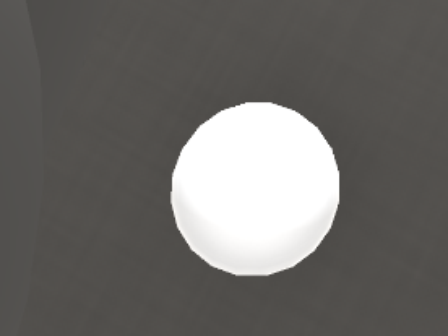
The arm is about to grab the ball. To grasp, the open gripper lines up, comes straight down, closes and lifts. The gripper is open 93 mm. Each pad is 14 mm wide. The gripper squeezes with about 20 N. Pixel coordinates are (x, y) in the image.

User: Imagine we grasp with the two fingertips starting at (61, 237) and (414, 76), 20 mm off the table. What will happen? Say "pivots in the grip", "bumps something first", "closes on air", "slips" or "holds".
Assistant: holds
